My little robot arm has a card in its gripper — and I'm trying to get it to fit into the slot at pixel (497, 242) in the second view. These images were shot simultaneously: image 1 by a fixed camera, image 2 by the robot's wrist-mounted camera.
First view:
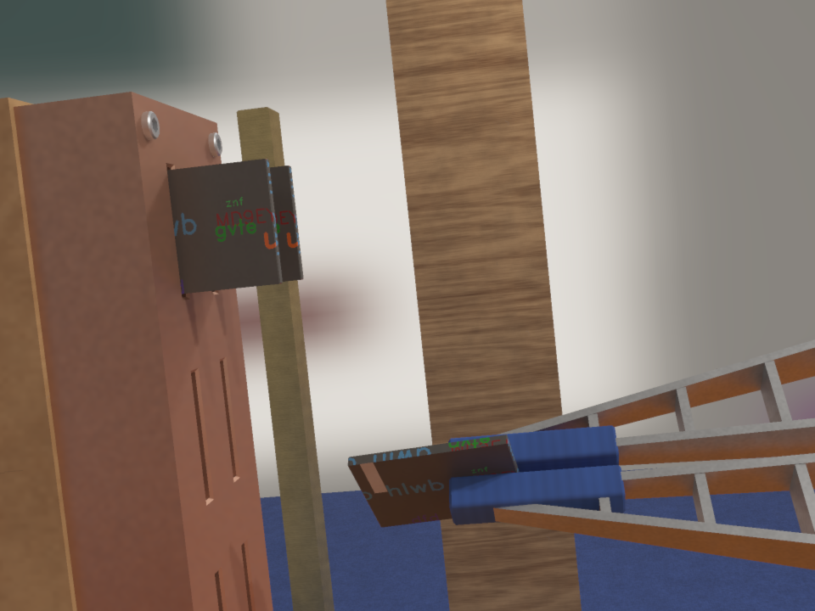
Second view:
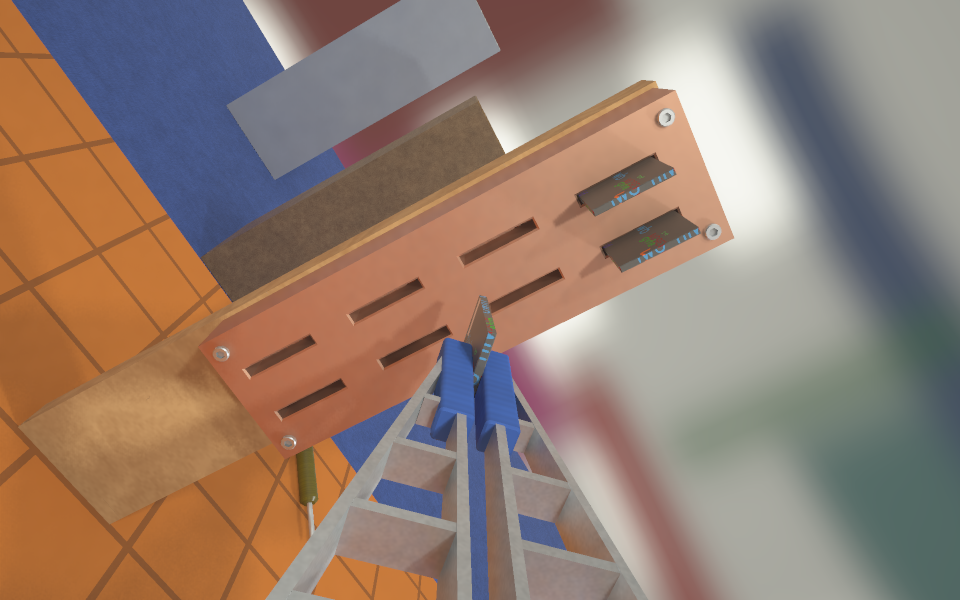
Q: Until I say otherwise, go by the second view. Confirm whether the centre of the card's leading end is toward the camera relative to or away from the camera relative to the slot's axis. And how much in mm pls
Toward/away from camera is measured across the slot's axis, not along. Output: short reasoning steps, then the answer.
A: The second view: leading end at [469, 336], slot at [497, 242]
The first view: leading end at [364, 493], slot at [202, 436]
Let g be the gap along the axis, d the offset away from the second view's camera, and s the offset to the right in the second view
s ≈ -10.8 mm
In the second view it looks 23.4 mm out along the axis: 0.27 g + 0.96 d + 0.1 s = 23.4
In the first view it looks 31.9 mm out along the axis: 0.94 g + 0.32 d + 0.07 s = 31.9
Solving: g = 28.8 mm, d = 17.4 mm
=> Away, 17.4 mm

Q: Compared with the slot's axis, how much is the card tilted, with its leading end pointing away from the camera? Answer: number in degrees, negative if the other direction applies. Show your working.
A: Leading end at [469, 336]
30 mm back along its center line: [474, 378]
If it were straight, that would be at [470, 389]
The difference has a component of 10.5 px toward the camera
At about 3.9 px/mm, that's 10.5 / 3.9 = 2.7 mm
Its rear end leans asin(2.7 / 30) = 5° that way, so its leading end points away from the camera
=> 5

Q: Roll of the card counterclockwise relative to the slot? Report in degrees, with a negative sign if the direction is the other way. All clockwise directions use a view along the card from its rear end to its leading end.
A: 43

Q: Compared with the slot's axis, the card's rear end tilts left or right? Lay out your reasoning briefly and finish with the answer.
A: Leading end at [469, 336]
30 mm back along its center line: [474, 378]
If it were straight, that would be at [470, 389]
The difference has a component of 5.5 px right
At about 4.38 px/mm, that's 5.5 / 4.38 = 1.3 mm
Its rear end leans asin(1.3 / 30) = 2° that way, so its leading end points left
=> Right

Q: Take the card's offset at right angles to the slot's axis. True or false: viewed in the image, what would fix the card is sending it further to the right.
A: True
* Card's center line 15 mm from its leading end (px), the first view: [435, 484]
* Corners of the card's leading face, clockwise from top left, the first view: [347, 457], [381, 519], [380, 527], [347, 465]
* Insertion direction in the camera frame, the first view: [-0.99, 0.10, 0.12]
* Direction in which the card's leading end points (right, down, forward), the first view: [-0.97, 0.16, 0.19]
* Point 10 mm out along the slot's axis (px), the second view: [499, 251]
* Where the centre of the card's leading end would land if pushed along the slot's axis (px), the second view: [468, 299]
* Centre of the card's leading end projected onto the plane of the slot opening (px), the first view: [230, 503]
